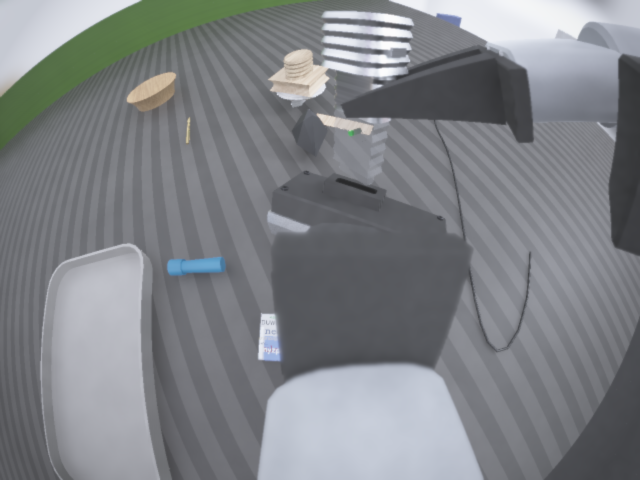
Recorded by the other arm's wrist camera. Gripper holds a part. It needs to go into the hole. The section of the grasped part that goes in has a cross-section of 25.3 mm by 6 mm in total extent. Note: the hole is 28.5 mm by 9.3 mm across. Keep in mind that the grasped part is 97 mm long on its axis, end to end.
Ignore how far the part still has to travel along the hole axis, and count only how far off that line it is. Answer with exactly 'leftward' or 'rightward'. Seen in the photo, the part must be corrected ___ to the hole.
rightward

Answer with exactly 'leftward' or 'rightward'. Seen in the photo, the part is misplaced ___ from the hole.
leftward

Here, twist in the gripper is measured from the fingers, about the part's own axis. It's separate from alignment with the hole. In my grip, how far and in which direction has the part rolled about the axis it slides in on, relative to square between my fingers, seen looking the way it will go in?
27° clockwise

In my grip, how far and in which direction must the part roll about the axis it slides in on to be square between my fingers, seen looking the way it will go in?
27° counterclockwise

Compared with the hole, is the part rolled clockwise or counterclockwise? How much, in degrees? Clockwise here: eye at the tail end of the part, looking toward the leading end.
Clockwise, 27 degrees

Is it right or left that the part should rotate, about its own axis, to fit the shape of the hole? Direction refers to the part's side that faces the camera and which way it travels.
Right

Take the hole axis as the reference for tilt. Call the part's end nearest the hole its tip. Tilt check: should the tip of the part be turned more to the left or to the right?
left

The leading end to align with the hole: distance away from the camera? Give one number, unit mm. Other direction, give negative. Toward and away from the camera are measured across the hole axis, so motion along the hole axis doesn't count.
+5.9

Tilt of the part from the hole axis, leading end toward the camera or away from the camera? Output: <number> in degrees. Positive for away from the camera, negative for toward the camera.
+14

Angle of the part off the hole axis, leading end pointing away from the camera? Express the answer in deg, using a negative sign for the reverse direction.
+14

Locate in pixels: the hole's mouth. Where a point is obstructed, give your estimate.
[356, 185]

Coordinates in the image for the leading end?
[355, 175]

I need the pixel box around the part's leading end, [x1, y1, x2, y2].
[339, 166, 372, 186]

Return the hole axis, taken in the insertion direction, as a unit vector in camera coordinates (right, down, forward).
[-0.16, 0.80, 0.57]

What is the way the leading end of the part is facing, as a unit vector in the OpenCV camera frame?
[0.00, 0.67, 0.74]

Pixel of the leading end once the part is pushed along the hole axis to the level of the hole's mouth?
[352, 188]

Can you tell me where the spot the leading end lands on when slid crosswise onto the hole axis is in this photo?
[359, 173]

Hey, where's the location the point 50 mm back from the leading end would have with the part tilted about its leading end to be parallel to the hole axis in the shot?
[374, 97]
